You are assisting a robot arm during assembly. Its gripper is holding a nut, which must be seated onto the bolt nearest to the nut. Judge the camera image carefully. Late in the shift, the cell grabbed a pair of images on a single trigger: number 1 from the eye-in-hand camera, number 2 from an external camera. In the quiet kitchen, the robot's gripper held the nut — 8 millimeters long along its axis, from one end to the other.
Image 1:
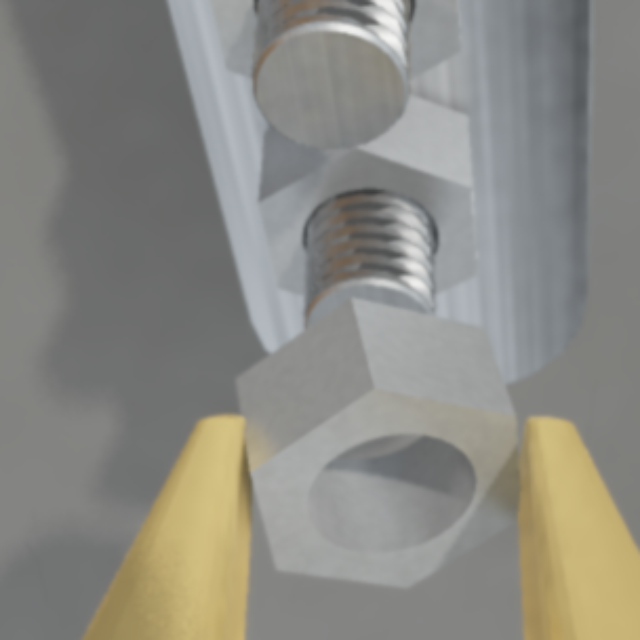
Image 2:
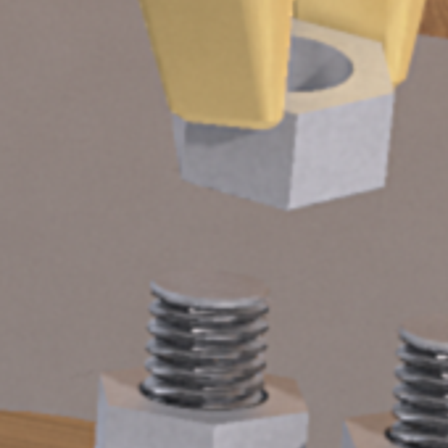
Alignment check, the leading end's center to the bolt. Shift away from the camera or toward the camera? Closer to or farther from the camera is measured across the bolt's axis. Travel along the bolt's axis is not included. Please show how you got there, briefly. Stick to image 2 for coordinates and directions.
Image 2: leading end at [277, 159], bolt at [210, 284]
Image 1: leading end at [368, 401], bolt at [369, 327]
Let g be the gap along the axis, d the offset away from image 2's camera, and s the offset to the right in image 2
s ≈ 4.6 mm
In image 2 it looks 10.2 mm out along the axis: 0.97 g + 0.26 d = 10.2
In image 1 it looks 0.0 mm across the axis (right is positive): -0.86 d - 0.5 s = 0.0
Solving: g = 11.2 mm, d = -2.7 mm
Answer: Away
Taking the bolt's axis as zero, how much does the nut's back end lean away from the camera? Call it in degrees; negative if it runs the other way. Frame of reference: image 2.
-13
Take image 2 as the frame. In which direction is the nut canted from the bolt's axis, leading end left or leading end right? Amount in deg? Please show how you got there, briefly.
Leading end at [277, 159]
10 mm back along its center line: [288, 45]
If it were straight, that would be at [286, 36]
The difference has a component of 2.4 px right
At about 12.79 px/mm, that's 2.4 / 12.79 = 0.2 mm
Its back end leans asin(0.2 / 10) = 1° that way, so its leading end points left
Answer: Left, 1 degree
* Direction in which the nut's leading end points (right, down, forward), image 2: [-0.14, 0.88, 0.46]
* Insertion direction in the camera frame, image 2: [-0.10, 0.96, 0.26]
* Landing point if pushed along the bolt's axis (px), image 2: [267, 296]
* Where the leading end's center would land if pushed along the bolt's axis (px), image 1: [370, 276]
